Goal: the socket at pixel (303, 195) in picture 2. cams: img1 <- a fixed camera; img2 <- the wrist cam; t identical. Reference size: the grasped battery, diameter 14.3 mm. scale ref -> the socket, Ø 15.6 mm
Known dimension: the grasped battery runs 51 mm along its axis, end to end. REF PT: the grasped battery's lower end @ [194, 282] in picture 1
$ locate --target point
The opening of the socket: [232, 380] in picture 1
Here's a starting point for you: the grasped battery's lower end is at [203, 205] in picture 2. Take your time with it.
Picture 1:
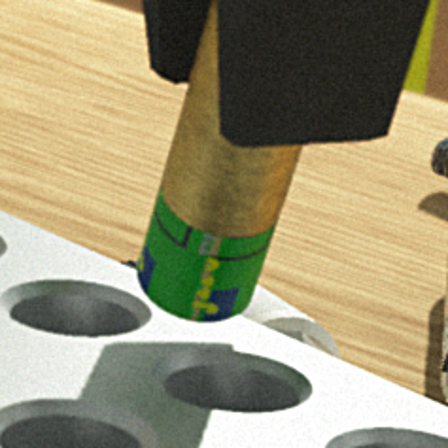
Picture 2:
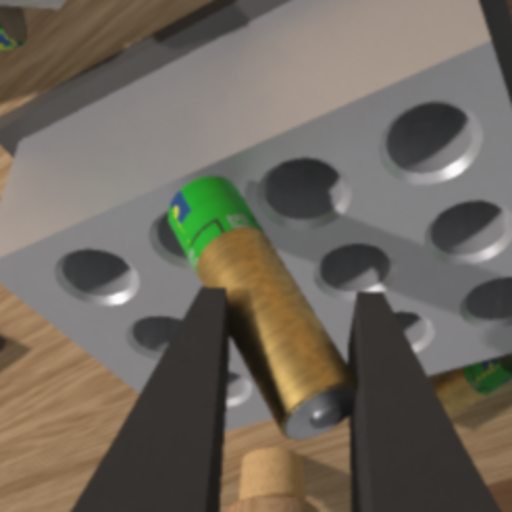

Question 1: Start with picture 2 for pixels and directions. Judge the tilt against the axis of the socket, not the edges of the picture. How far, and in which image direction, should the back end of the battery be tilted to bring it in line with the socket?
25° to the left
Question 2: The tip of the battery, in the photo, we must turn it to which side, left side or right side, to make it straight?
right
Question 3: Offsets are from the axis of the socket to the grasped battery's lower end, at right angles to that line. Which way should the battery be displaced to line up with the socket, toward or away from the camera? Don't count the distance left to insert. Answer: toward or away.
away
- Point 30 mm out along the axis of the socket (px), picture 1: [263, 127]
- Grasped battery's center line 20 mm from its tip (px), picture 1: [232, 160]
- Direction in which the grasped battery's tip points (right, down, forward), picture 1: [-0.18, 0.67, 0.72]
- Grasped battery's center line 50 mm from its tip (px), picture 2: [323, 413]
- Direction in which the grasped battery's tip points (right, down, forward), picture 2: [-0.42, -0.74, 0.52]
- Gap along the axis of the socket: 4.2 mm
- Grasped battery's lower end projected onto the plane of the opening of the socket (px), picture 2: [204, 190]
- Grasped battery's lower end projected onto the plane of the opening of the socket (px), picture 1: [190, 314]
